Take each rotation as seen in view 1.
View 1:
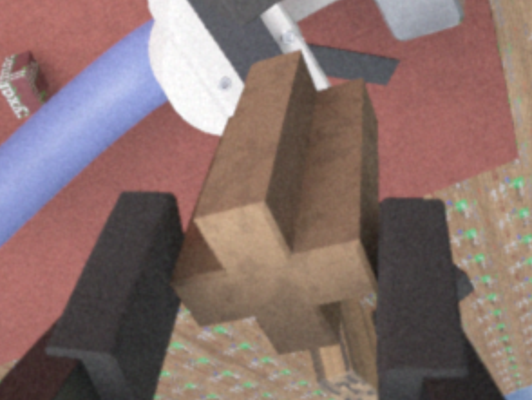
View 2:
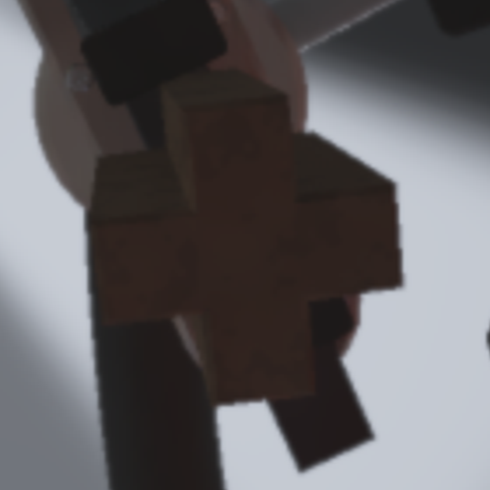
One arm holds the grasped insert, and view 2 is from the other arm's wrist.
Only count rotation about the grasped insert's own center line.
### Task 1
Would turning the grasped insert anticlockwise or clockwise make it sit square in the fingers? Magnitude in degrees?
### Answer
19° clockwise

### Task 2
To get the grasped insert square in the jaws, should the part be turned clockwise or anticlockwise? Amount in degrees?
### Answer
19° clockwise
